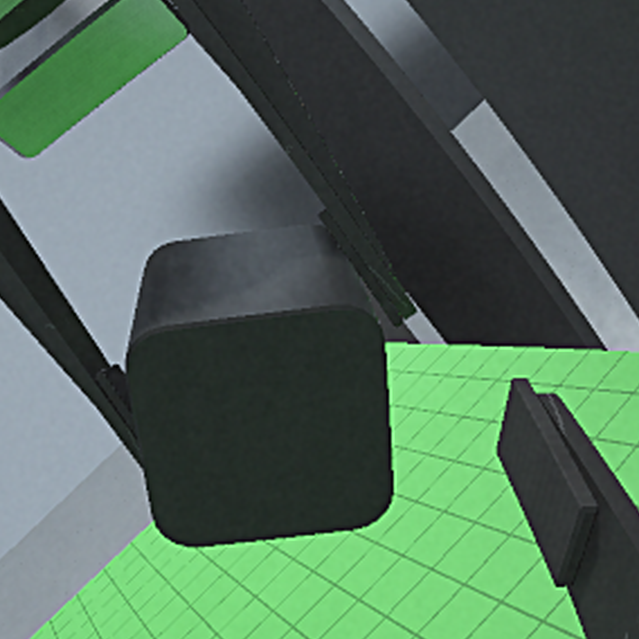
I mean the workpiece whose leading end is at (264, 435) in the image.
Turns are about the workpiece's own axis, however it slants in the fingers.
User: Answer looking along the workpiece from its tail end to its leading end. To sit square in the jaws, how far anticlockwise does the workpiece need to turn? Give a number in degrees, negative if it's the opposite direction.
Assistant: -30
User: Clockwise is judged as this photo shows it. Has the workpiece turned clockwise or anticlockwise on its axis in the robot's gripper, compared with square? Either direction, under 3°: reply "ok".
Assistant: Clockwise
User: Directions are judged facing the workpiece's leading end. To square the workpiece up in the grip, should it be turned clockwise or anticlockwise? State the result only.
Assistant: Anticlockwise
